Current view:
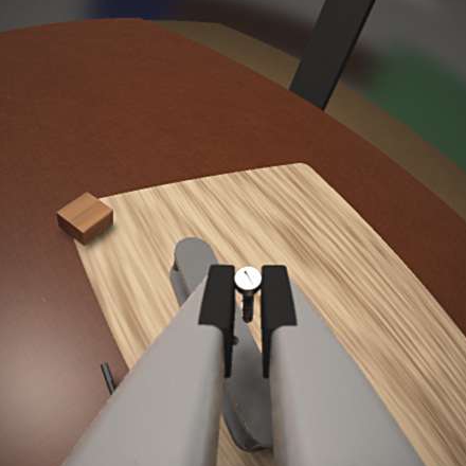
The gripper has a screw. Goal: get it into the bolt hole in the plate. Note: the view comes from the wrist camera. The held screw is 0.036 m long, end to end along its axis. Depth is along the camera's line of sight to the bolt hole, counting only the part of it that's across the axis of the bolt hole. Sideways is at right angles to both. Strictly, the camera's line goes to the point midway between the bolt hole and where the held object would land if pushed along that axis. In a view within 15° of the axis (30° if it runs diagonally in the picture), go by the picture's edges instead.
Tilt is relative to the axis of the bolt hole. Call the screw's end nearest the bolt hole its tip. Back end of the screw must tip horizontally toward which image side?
Right

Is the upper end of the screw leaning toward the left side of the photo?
Yes

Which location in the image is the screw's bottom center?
(247, 318)

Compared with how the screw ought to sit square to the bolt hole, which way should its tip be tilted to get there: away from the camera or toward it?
Toward it

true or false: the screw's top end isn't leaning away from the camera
true

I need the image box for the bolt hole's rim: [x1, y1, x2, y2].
[228, 335, 239, 345]

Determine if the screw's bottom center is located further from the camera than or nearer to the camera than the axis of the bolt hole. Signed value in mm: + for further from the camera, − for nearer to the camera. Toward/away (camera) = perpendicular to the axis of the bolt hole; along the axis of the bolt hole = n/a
-0.1

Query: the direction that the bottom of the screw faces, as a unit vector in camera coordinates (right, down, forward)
[0.02, 0.56, 0.83]

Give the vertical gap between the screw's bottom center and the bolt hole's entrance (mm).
22.9

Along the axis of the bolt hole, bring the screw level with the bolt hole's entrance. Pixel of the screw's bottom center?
(233, 340)

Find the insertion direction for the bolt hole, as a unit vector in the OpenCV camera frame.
[-0.28, 0.64, 0.71]

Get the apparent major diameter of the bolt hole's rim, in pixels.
11

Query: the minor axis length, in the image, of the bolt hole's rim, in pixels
10
